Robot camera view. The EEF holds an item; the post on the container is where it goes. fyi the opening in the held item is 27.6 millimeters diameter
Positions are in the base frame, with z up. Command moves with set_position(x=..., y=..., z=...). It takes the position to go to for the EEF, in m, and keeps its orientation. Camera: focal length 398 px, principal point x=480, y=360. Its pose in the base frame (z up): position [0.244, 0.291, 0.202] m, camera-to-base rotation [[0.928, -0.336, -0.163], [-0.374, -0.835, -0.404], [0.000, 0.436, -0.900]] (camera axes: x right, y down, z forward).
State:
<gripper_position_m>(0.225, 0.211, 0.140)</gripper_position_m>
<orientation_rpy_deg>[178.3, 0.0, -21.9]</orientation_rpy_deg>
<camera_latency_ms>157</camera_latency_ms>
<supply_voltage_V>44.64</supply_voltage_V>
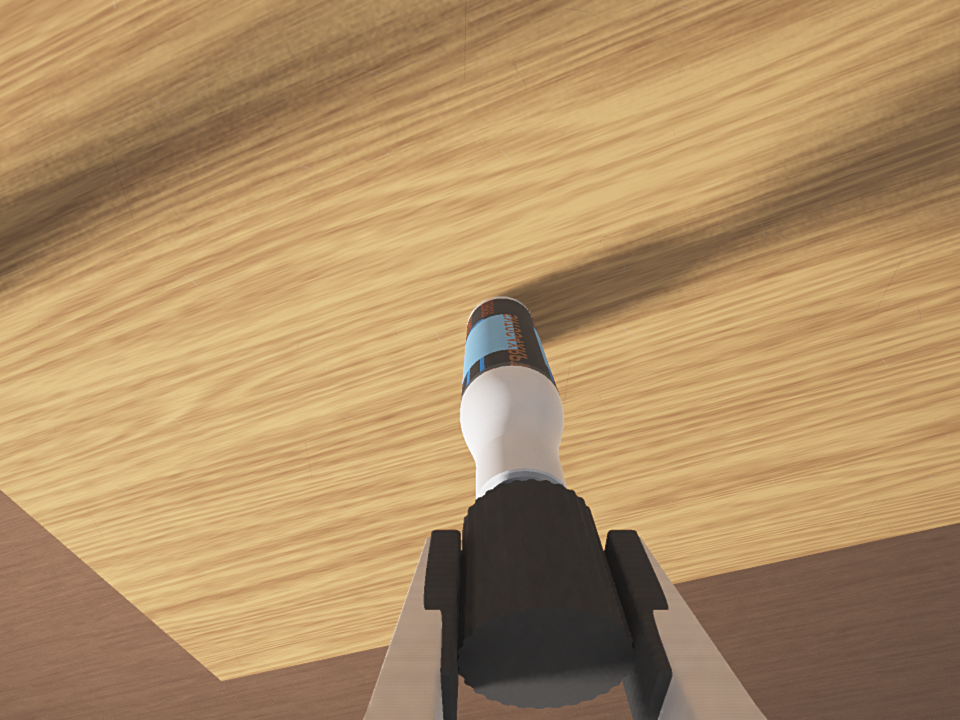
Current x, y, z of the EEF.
(0.225, 0.211, 0.140)
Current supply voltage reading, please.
44.64 V
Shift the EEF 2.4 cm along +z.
set_position(x=0.225, y=0.211, z=0.164)
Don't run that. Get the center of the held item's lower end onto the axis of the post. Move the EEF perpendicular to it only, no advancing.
set_position(x=0.224, y=0.208, z=0.140)
